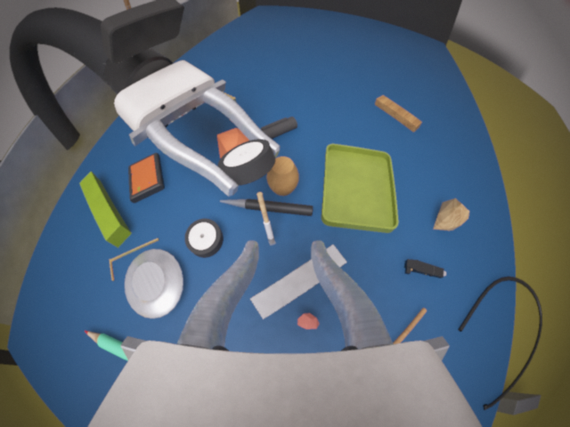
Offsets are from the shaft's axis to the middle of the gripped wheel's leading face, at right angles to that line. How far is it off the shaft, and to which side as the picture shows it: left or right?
2.2 mm to the left

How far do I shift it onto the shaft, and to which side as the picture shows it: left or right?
2.2 mm to the right

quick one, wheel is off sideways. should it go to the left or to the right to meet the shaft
to the right

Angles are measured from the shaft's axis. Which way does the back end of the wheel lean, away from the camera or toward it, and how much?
Away from the camera, 10 degrees.

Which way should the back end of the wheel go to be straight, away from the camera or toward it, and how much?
Toward the camera, 10 degrees.

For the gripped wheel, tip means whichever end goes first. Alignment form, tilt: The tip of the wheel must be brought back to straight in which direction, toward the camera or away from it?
The tip must be brought back 10° away from the camera.

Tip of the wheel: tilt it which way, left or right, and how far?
10° to the left

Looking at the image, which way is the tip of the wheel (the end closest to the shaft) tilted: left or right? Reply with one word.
right
